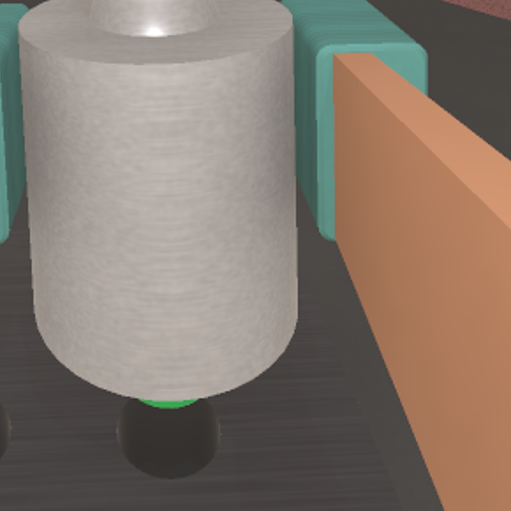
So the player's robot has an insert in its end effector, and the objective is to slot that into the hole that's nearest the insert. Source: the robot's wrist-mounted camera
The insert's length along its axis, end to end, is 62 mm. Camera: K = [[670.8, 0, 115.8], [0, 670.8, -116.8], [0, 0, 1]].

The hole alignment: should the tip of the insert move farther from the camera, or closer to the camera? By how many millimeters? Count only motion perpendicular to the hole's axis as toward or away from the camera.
0.4 mm closer
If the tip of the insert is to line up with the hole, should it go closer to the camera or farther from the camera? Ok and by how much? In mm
0.4 mm closer
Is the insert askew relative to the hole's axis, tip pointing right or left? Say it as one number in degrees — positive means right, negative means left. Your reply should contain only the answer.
0
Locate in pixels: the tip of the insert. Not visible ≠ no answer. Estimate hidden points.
x=167, y=368
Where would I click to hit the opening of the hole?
x=168, y=428
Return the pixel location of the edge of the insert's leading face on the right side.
x=213, y=368
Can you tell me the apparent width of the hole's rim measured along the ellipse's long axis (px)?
104
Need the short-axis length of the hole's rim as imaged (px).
93
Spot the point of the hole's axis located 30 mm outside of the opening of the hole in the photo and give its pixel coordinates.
x=159, y=187
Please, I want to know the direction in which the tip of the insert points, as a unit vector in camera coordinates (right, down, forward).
[0.04, 0.99, 0.10]
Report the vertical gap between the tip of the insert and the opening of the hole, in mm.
7.3
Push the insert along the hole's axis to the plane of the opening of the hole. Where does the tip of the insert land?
x=169, y=425
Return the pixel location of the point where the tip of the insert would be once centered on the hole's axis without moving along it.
x=166, y=371
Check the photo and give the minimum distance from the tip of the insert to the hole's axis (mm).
0.4
